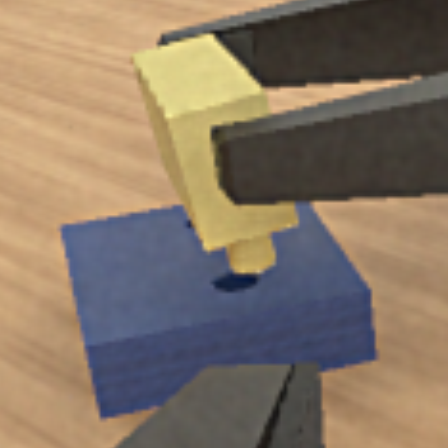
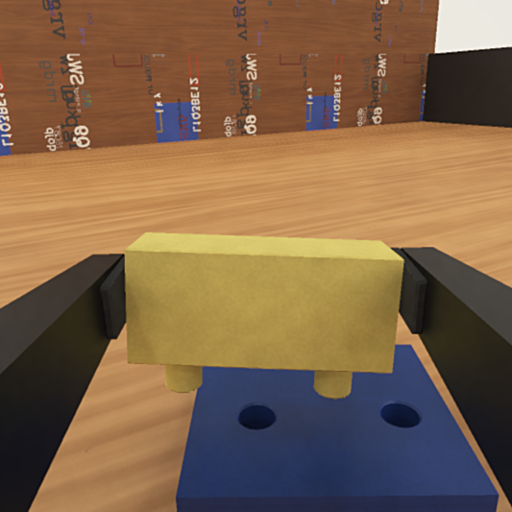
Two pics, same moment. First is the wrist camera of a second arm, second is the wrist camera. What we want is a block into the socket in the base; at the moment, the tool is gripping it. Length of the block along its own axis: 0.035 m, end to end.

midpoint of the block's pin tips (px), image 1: (237, 236)
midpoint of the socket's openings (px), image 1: (219, 248)
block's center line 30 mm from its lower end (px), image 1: (198, 96)
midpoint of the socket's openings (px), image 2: (328, 414)
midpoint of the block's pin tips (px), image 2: (257, 387)
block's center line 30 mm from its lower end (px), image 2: (262, 267)
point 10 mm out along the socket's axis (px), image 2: (329, 380)
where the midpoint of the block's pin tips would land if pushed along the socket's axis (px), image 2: (258, 420)
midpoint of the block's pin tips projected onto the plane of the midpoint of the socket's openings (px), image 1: (243, 278)
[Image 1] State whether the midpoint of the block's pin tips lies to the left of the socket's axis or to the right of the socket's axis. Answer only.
right
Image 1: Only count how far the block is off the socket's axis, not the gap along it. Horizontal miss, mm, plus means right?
4.1 mm
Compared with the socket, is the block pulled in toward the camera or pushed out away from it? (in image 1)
Pulled in
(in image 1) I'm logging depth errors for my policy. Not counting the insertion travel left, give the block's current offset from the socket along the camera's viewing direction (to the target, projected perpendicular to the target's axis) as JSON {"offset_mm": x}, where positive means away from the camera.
{"offset_mm": -17.1}
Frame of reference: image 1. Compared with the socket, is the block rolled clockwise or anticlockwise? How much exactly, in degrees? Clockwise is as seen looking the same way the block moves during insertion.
0°
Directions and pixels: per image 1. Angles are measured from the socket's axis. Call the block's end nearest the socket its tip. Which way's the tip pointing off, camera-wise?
Toward the camera.
